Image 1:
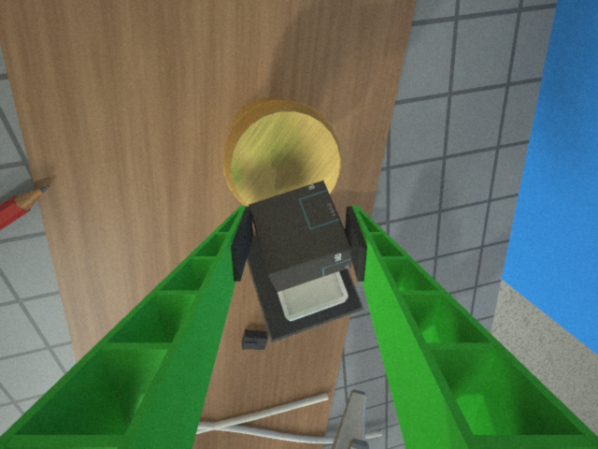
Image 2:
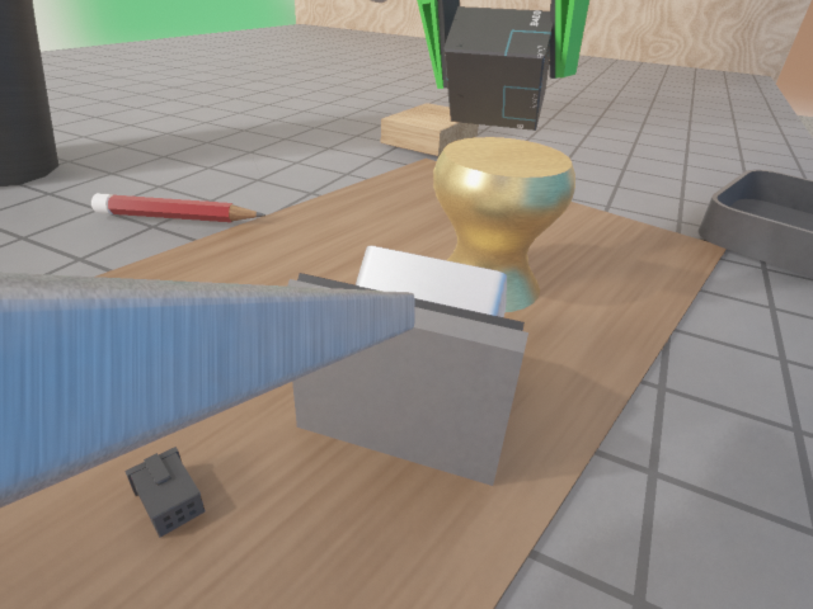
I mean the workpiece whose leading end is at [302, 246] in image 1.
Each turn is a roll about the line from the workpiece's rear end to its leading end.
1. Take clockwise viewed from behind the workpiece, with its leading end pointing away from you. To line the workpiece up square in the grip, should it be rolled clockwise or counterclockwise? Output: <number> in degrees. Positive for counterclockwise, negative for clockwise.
-18
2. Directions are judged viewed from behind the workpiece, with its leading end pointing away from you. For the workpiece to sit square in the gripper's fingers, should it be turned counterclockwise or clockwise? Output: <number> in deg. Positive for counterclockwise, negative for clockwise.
-18
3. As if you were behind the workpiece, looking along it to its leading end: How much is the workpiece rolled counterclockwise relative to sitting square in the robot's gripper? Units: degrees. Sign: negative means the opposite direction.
18
